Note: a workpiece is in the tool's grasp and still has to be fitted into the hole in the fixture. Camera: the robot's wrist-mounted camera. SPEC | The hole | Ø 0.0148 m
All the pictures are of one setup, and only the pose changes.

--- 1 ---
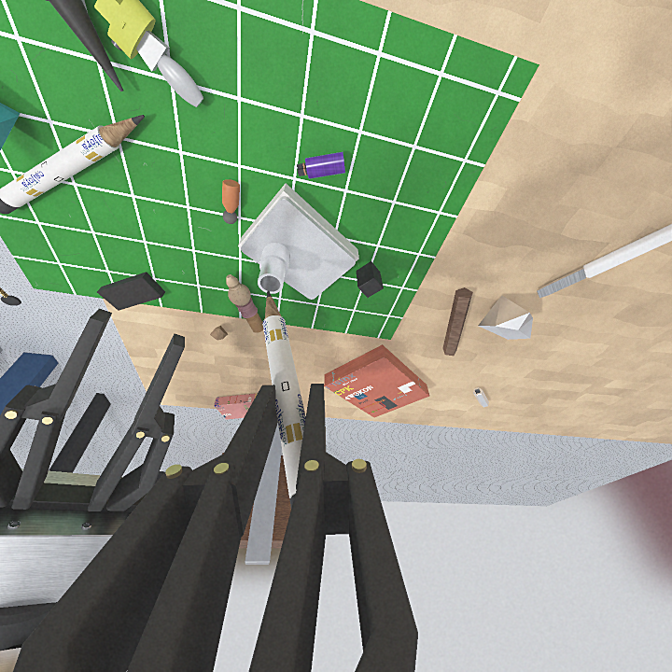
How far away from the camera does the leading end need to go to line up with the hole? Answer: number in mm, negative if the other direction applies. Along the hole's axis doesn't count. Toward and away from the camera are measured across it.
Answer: 3
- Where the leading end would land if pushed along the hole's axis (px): [270, 280]

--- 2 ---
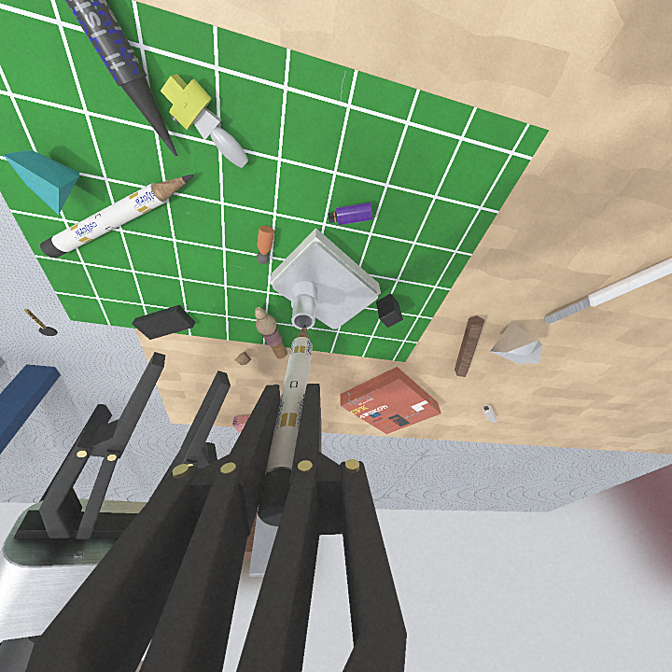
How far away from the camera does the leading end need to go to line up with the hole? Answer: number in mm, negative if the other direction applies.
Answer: 2
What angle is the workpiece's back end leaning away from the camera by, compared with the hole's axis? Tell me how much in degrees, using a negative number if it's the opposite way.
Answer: -17
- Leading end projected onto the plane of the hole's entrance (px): [305, 319]

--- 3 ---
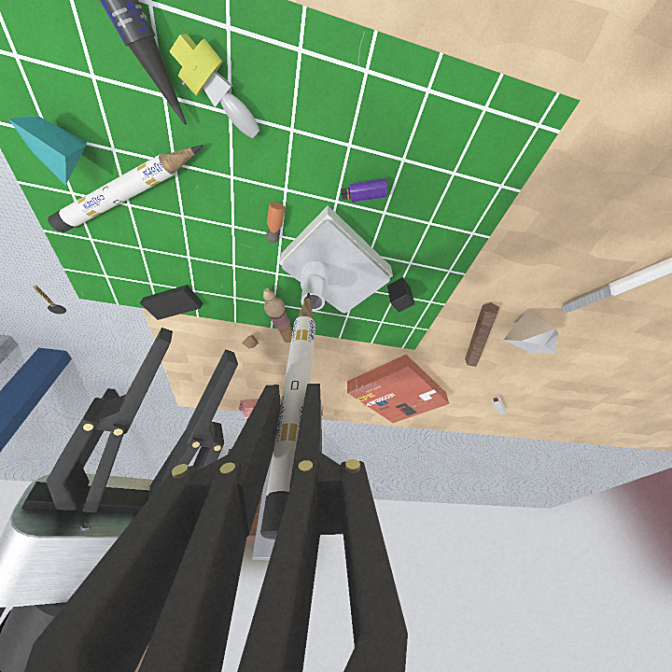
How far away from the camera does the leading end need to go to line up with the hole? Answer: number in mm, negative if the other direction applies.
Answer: 15
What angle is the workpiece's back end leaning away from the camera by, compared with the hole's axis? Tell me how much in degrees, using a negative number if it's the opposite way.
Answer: 1
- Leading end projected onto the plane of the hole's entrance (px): [309, 286]

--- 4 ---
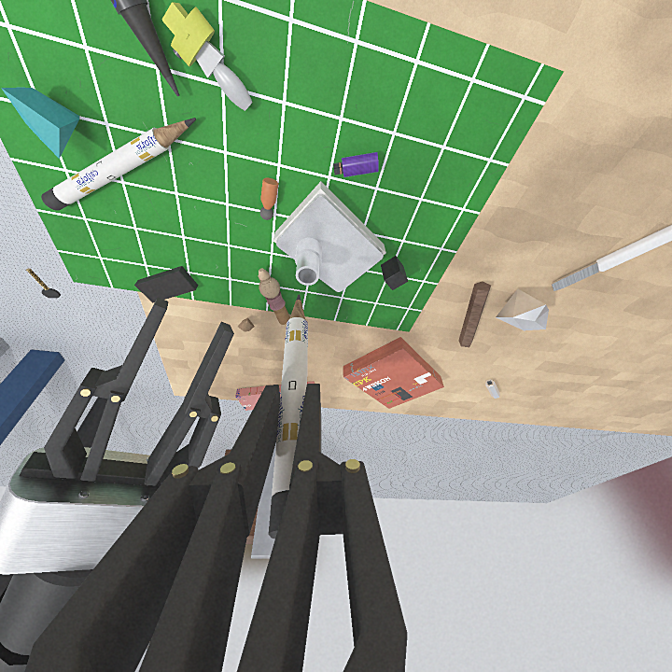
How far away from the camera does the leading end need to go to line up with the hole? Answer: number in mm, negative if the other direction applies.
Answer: 1
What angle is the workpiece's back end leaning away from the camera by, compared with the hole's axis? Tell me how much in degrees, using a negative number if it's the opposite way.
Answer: -1
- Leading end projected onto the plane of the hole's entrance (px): [301, 273]

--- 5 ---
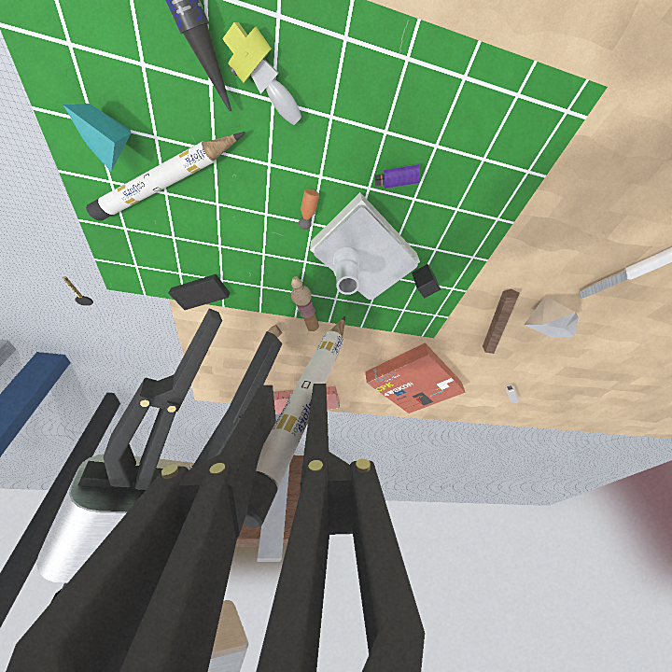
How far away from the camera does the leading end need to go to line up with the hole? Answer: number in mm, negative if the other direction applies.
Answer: -8
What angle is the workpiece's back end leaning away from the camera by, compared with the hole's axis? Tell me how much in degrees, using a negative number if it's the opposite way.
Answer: -13
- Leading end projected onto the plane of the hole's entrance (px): [343, 293]

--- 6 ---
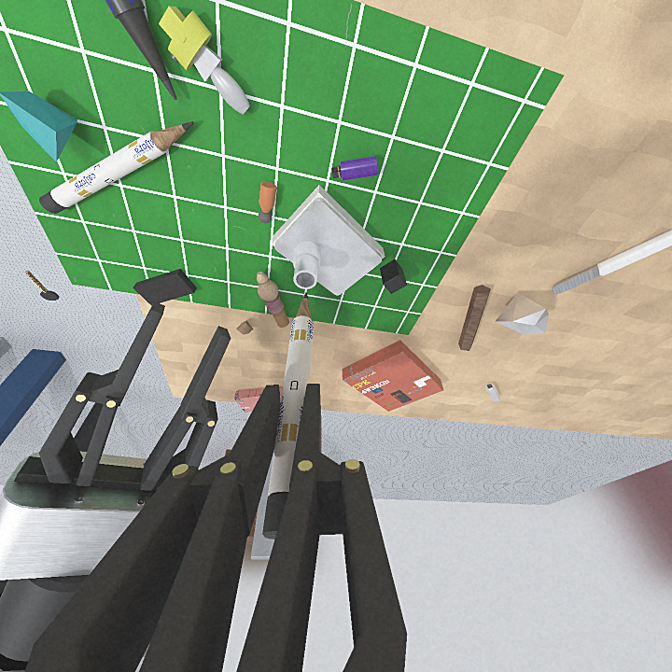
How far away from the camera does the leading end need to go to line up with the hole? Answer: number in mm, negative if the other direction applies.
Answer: 6
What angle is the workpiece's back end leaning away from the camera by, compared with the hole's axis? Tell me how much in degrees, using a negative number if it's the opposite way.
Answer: 1
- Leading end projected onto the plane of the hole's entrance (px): [307, 274]

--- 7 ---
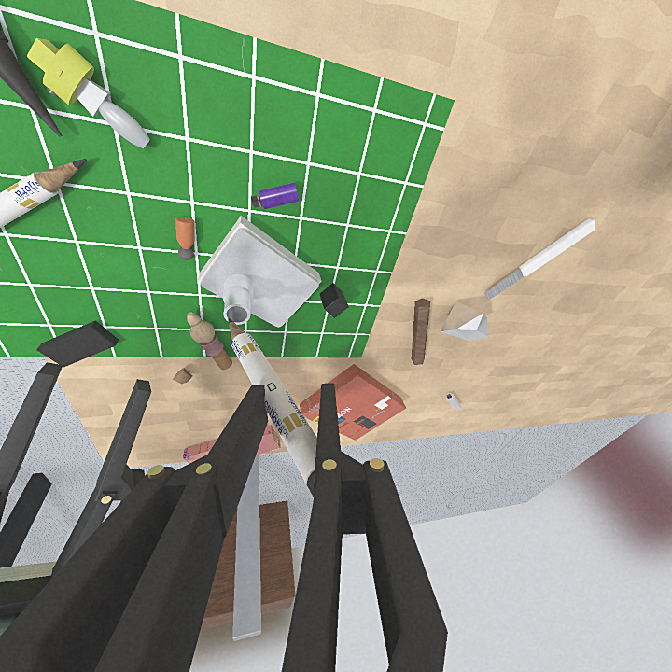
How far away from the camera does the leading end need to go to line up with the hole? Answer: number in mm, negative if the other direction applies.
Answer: -2
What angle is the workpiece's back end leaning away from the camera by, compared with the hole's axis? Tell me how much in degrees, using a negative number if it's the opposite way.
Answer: -8
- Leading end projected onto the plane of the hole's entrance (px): [229, 316]

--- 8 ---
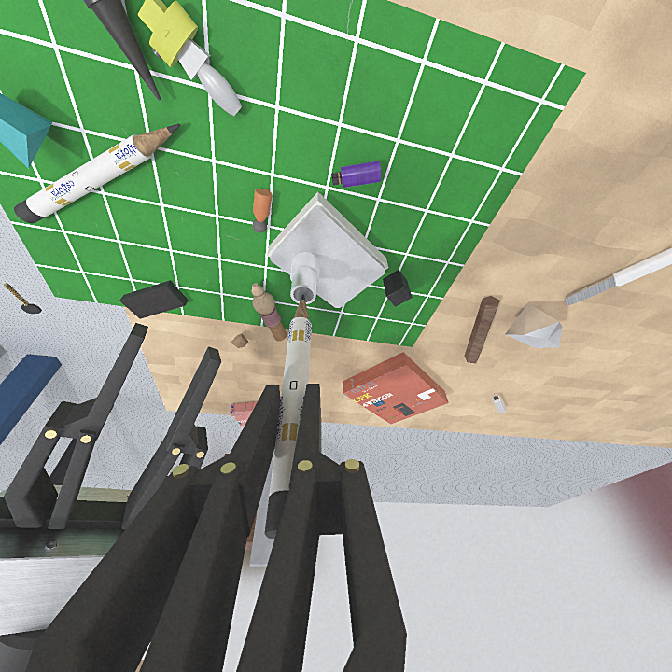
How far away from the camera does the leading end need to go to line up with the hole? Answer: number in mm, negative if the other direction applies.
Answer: 0
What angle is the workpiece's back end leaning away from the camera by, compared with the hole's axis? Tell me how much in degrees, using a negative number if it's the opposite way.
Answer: 0
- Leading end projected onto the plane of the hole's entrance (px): [303, 294]
